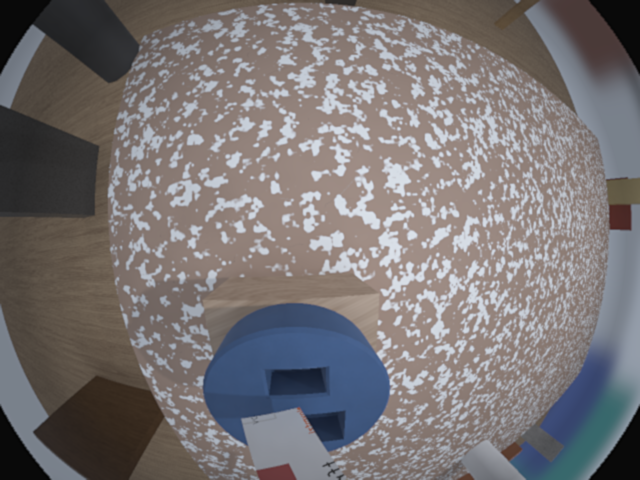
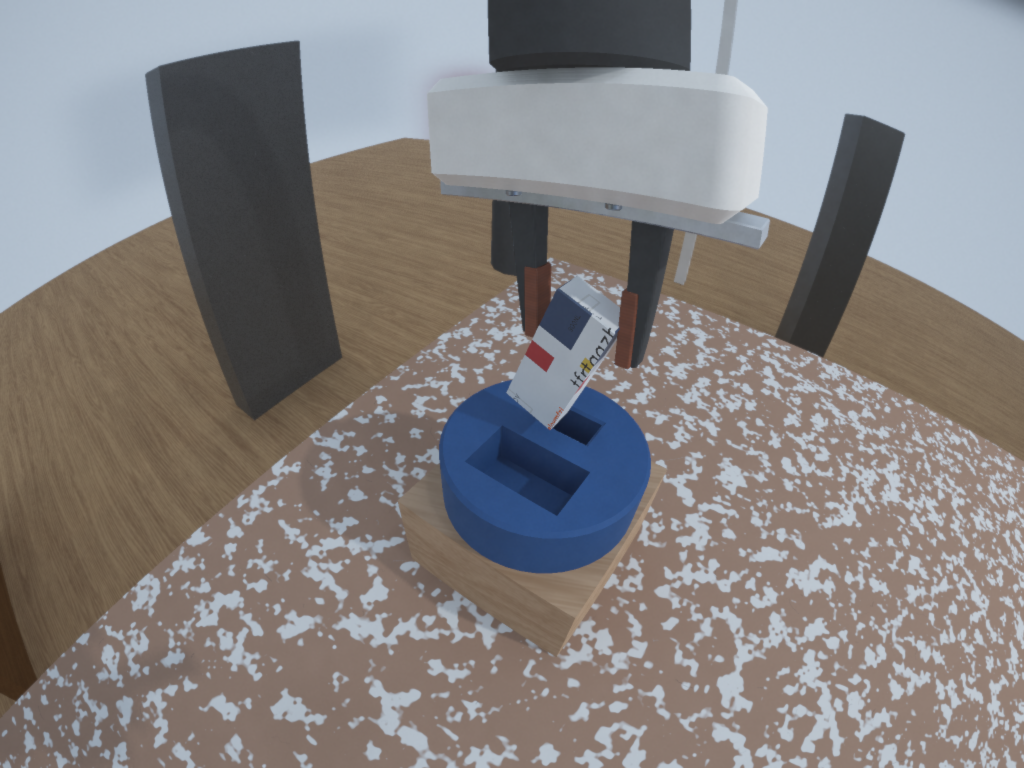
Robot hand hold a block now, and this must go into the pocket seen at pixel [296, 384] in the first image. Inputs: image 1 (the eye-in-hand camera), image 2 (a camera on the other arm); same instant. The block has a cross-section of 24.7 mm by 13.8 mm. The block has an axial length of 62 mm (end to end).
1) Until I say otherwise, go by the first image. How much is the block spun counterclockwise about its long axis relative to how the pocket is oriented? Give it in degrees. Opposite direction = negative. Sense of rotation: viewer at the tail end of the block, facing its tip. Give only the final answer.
-2

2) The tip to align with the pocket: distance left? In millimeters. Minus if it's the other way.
-10

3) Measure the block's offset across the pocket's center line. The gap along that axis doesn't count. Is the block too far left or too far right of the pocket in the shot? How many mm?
Left, 10 mm

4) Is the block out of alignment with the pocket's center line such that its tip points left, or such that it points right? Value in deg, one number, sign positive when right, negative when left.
-18

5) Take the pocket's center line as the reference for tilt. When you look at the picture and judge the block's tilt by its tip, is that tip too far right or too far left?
The tip is too far left.

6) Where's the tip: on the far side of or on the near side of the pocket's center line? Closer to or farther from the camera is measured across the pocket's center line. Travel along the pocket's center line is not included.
Far side

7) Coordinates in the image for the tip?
x=272, y=422

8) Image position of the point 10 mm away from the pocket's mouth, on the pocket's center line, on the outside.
x=297, y=399

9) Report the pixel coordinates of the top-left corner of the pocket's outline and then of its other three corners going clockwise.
x=264, y=371, x=326, y=368, x=326, y=394, x=268, y=397

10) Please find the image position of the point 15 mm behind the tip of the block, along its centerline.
x=283, y=448

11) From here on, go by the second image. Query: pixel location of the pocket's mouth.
x=569, y=420

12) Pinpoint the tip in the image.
x=536, y=403

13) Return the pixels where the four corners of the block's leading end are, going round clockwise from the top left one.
x=507, y=393, x=524, y=379, x=565, y=412, x=549, y=429

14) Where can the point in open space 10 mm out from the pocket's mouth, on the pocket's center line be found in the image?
x=572, y=404

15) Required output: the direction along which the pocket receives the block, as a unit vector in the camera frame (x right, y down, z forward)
[-0.04, 0.76, 0.64]

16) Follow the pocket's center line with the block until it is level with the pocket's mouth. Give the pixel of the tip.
x=534, y=424

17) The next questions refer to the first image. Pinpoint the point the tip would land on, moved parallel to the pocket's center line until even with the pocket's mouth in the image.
x=273, y=403
